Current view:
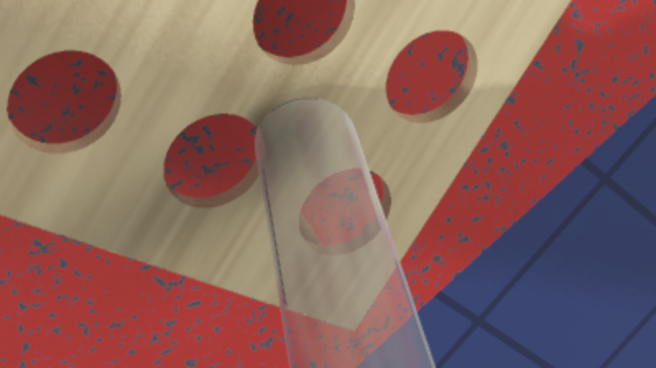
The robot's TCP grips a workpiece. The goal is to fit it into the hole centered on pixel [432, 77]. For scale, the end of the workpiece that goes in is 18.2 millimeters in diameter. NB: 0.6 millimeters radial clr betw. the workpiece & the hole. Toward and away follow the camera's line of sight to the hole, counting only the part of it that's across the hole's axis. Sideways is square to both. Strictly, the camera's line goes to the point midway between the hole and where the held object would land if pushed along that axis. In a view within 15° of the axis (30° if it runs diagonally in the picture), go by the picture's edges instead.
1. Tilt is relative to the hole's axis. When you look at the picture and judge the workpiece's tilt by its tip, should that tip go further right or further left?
The tip should go further left.
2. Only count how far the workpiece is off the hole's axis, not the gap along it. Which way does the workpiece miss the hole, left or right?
left
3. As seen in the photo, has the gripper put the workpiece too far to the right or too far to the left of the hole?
It has put it too far to the left.
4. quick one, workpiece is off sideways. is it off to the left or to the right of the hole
to the left
